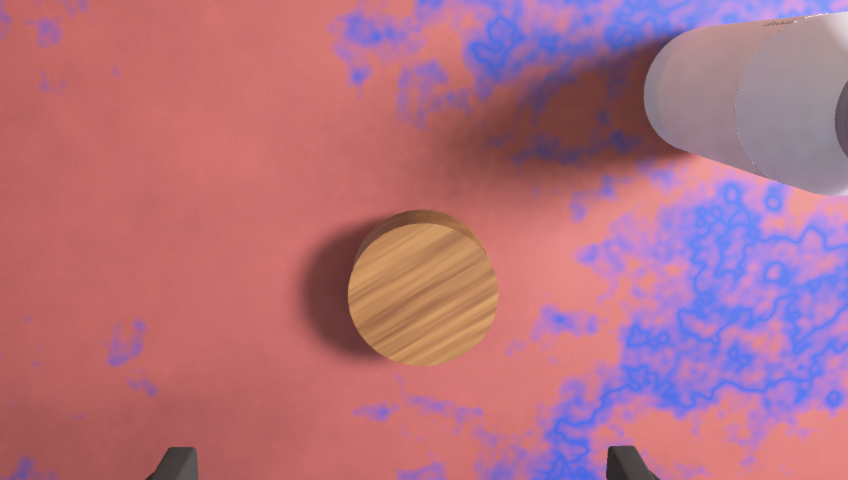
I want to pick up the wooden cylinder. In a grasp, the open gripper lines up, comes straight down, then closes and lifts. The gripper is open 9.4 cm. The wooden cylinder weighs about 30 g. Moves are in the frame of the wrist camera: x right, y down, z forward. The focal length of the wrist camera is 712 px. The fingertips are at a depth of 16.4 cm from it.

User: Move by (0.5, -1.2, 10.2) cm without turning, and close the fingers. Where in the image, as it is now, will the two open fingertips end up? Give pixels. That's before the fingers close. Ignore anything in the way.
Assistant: (299, 344) and (550, 344)

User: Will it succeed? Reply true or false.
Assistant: false
